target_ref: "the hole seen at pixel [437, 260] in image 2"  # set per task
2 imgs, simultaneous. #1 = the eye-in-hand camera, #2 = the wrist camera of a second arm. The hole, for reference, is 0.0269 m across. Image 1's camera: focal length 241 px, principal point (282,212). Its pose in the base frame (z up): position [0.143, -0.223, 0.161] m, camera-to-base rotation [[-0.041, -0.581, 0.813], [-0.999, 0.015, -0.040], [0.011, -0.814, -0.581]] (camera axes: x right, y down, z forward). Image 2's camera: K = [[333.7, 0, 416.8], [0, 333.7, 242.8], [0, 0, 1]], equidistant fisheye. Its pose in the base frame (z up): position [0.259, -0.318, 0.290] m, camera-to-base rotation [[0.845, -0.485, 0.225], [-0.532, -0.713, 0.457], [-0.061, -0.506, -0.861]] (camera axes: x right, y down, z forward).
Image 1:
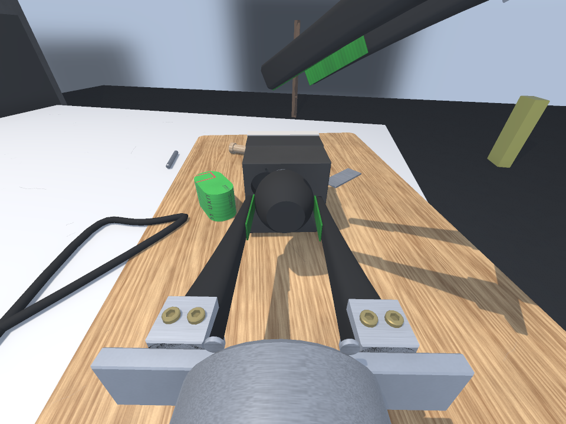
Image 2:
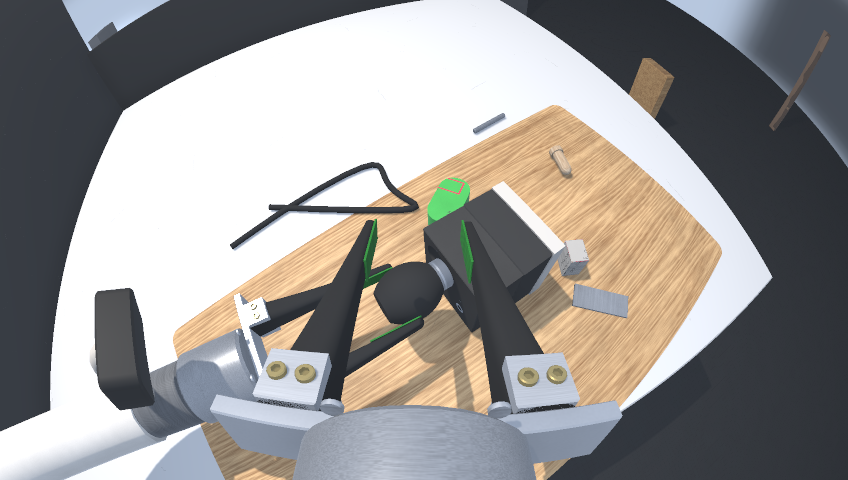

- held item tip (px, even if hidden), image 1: (282,181)
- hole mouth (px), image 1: (266,186)
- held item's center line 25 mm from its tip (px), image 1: (283,196)
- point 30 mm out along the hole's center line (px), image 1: (266,205)
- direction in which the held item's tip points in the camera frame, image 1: [-0.04, -0.54, 0.84]
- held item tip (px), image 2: (444,271)
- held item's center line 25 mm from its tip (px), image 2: (416,288)
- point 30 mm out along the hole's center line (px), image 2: (404,280)
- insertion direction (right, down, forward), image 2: [0.84, -0.49, 0.23]
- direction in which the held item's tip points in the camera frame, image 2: [0.85, -0.46, 0.27]
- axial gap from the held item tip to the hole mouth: 2.1 mm
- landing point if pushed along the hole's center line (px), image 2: (447,270)
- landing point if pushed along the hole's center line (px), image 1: (282,180)

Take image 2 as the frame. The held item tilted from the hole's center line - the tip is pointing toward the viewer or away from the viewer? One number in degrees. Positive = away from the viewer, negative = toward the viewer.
3

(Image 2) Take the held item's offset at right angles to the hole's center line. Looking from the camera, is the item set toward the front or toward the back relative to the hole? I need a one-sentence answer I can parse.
It is set toward the front.

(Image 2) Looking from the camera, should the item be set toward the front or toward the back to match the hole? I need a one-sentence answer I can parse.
It should be set toward the back.
